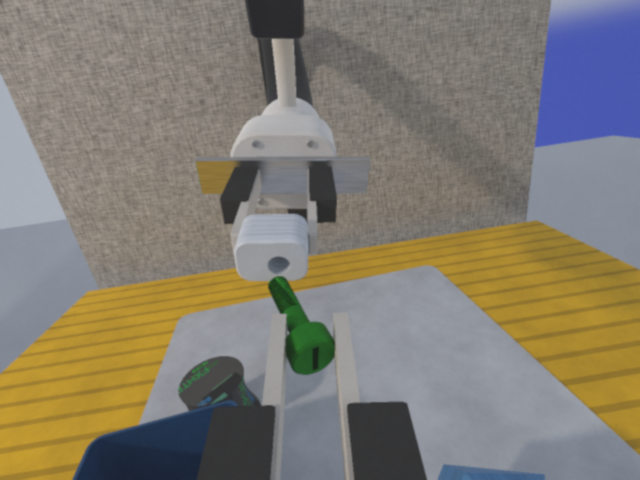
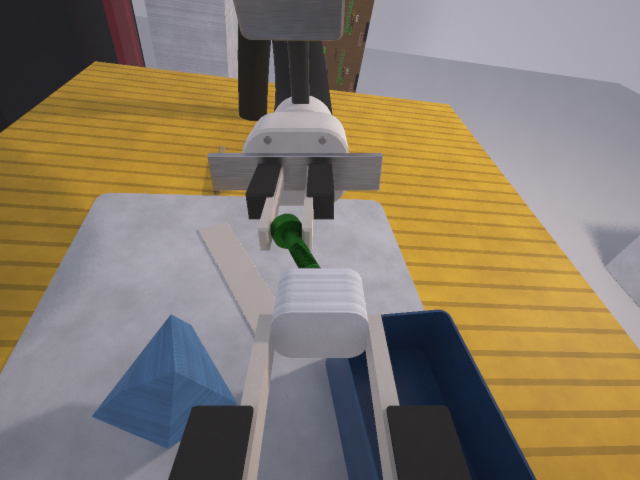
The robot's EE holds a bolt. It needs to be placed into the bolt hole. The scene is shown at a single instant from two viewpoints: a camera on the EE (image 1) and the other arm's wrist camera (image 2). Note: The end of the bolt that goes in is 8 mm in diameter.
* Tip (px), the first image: (277, 283)
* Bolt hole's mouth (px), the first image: (279, 265)
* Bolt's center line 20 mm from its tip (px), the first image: (295, 319)
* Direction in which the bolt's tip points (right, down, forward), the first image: [-0.40, -0.50, 0.76]
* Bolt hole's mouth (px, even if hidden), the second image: (312, 292)
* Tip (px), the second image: (312, 272)
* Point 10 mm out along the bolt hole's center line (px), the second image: (312, 275)
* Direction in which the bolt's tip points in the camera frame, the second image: [0.37, 0.52, -0.77]
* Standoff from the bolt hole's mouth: 11.4 mm
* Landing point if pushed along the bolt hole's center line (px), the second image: (311, 292)
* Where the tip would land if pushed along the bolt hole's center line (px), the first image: (279, 265)
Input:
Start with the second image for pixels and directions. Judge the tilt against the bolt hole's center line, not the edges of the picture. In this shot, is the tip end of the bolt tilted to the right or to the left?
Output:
It's tilted to the right.
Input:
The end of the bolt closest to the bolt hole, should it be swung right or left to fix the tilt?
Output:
It should be swung left.
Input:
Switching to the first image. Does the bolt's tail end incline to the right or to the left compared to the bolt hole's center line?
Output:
Right
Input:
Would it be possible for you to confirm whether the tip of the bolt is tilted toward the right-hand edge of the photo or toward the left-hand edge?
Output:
It is tilted toward the left-hand edge.
